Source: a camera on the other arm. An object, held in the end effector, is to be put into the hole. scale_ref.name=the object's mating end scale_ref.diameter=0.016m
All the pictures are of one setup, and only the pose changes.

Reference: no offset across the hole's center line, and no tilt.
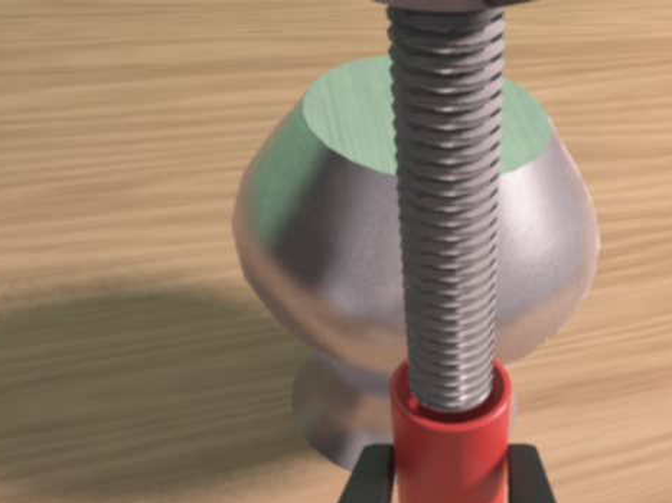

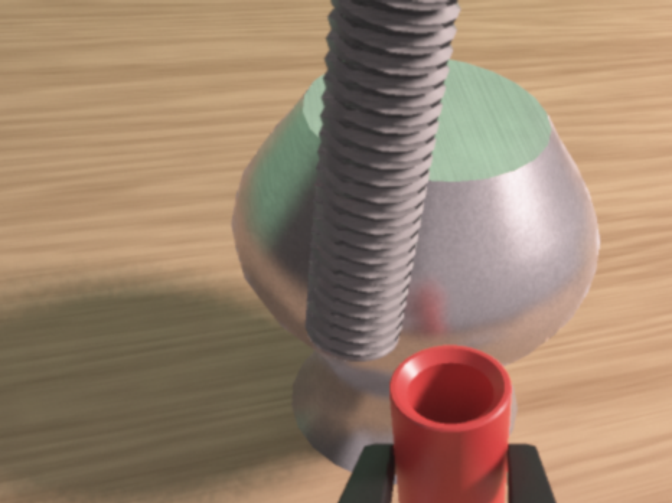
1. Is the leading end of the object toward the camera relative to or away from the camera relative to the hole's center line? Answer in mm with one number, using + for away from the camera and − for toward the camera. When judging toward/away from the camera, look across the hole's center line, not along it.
-5.7
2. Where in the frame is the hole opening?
x=450, y=385
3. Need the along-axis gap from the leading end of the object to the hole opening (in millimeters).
19.4 mm

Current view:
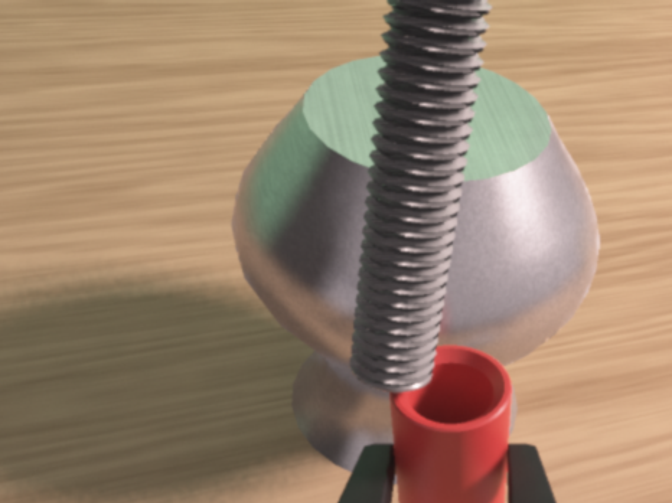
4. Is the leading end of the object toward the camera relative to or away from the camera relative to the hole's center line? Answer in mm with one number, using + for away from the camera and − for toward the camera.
2.2
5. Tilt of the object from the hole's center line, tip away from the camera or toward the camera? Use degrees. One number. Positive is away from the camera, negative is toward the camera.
-12
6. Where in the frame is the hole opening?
x=450, y=385
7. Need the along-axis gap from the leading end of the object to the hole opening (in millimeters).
2.1 mm
